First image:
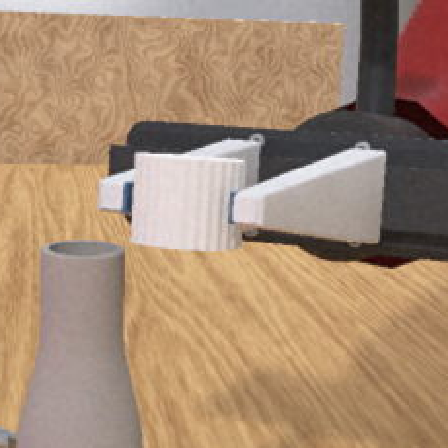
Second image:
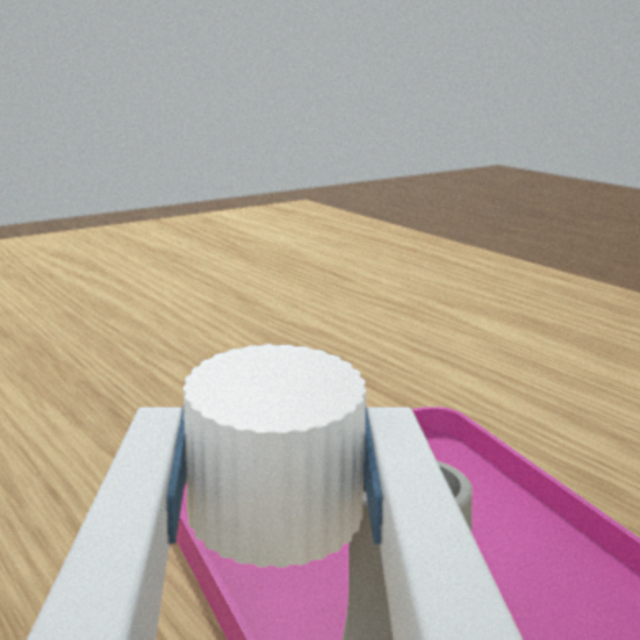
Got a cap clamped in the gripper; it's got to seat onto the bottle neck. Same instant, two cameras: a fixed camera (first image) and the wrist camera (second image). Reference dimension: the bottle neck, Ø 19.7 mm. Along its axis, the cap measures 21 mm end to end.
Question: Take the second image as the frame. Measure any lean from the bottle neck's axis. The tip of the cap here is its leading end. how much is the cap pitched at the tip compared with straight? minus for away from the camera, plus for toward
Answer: -6°

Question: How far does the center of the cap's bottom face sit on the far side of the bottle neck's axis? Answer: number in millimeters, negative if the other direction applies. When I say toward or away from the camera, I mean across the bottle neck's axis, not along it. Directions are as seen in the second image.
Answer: -12.2

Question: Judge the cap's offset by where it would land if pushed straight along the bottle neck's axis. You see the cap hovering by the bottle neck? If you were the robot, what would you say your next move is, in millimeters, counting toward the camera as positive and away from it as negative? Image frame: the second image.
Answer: -12.2 mm

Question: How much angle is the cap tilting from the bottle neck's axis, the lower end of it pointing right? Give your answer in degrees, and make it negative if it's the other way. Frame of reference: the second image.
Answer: -1

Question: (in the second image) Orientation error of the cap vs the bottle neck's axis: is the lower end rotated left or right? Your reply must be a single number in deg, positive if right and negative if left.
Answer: -1
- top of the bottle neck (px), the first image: (82, 248)
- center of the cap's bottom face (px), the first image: (186, 244)
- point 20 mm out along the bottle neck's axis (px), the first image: (84, 163)
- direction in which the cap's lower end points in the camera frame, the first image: [-0.07, 0.99, 0.09]
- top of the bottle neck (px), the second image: (409, 482)
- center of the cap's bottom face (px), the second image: (274, 509)
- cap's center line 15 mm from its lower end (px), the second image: (274, 419)
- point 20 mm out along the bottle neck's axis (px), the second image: (411, 363)
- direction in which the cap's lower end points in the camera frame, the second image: [0.00, 0.97, 0.26]
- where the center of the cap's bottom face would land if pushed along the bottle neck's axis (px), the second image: (274, 519)
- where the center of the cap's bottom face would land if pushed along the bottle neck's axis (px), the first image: (185, 250)

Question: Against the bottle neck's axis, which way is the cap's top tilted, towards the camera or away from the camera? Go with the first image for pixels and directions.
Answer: away
